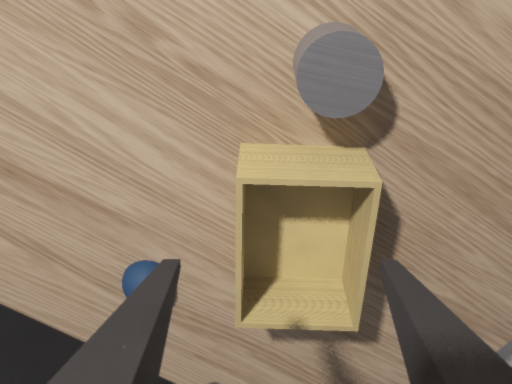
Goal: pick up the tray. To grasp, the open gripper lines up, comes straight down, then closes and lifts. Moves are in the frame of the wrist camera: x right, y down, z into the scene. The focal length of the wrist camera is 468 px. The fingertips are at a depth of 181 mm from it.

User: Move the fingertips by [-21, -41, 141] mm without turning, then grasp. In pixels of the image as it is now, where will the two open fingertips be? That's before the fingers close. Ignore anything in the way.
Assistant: [182, 173] and [294, 173]

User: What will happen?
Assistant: It's held firmly, and lifts cleanly.
